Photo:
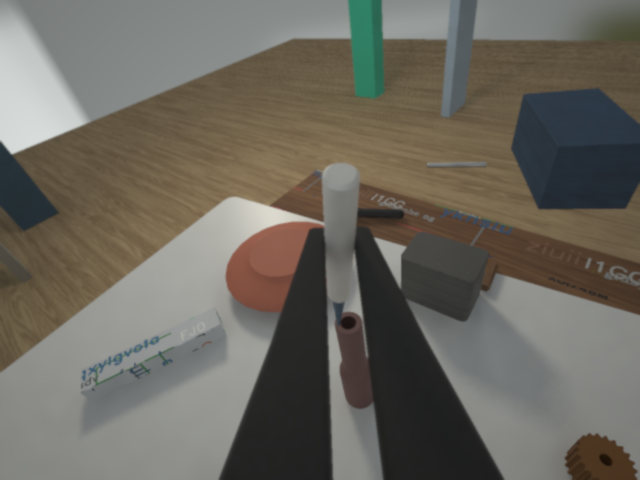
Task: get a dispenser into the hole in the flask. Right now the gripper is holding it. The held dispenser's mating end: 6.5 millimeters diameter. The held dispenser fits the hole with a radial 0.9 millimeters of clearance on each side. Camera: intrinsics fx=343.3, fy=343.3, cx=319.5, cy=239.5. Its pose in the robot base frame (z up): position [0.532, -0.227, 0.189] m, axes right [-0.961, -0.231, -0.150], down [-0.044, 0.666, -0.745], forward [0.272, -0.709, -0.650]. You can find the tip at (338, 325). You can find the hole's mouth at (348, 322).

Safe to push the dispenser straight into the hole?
No. Tilt the dispenser's upper end 5° left and 16° away from the camera, pivoting on its tip. Shift the dispenser 5.2 mm right and 2.3 mm away from the camera. Then guide it straight in.
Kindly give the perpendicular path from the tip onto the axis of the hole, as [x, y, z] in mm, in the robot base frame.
[-4.1, -3.9, 0.0]
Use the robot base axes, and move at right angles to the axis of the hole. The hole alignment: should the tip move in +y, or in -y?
-y
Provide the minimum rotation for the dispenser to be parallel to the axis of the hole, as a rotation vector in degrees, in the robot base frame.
[13, 10, 0]
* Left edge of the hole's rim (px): (340, 324)
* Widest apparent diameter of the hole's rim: 16 px
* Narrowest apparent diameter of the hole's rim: 13 px
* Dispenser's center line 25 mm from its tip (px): (338, 305)
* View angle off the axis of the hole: 35°
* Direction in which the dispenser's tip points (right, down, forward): [0.04, 0.55, 0.83]
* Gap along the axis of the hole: 2.6 mm
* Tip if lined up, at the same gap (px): (347, 319)
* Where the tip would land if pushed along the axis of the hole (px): (338, 328)
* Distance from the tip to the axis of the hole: 5.7 mm
